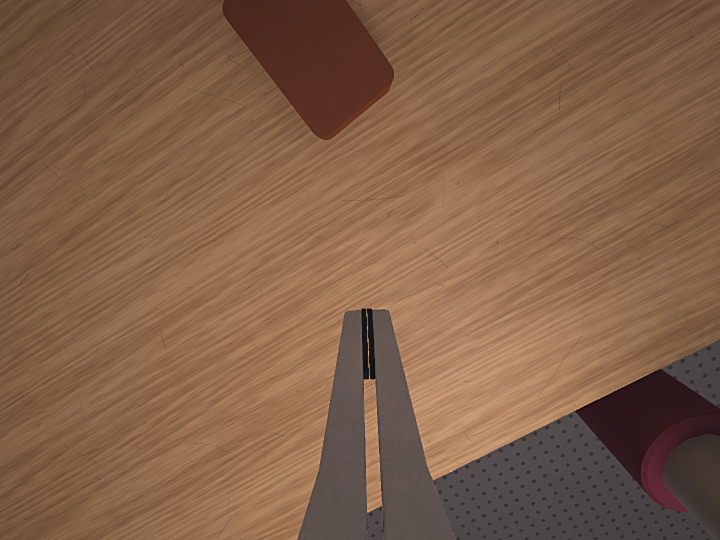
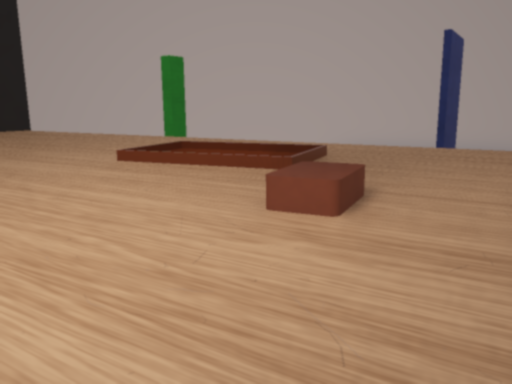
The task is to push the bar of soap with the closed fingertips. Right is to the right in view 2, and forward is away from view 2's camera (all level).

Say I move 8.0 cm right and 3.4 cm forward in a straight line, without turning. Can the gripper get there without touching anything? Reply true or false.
true
